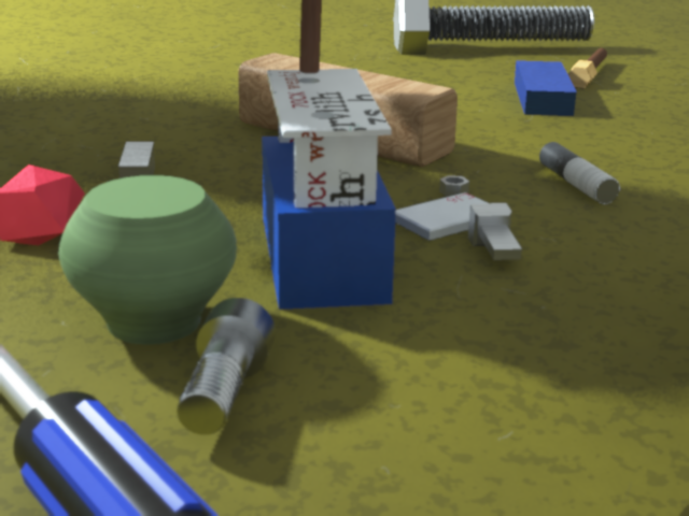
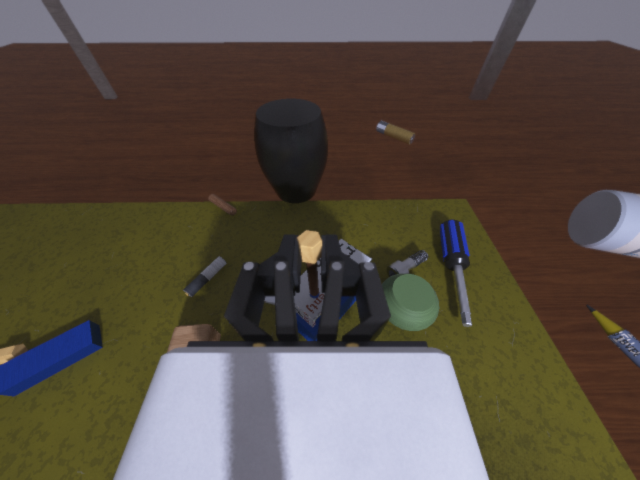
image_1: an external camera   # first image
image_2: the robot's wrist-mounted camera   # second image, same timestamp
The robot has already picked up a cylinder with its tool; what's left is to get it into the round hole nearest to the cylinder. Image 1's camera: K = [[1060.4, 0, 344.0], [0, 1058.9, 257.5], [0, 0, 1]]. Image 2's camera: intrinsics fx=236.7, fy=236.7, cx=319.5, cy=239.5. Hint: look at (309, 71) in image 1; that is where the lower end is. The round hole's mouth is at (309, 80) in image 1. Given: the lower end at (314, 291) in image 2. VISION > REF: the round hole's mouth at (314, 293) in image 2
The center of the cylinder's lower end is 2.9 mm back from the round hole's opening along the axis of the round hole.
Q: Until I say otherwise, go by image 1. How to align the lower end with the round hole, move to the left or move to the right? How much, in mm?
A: Left, 0.1 mm
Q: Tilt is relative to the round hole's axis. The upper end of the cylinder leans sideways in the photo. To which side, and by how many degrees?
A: Right, 2°
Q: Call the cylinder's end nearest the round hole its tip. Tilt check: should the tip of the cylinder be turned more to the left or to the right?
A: right
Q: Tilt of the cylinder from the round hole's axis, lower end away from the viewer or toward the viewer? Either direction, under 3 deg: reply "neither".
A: neither
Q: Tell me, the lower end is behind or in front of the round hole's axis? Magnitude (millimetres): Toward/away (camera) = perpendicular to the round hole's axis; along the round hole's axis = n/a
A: Behind, 0.2 mm
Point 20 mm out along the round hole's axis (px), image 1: (309, 18)
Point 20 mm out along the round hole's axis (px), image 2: (314, 279)
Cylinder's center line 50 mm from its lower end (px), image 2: (310, 246)
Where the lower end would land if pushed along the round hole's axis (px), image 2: (314, 293)
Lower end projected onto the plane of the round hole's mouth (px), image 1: (309, 80)
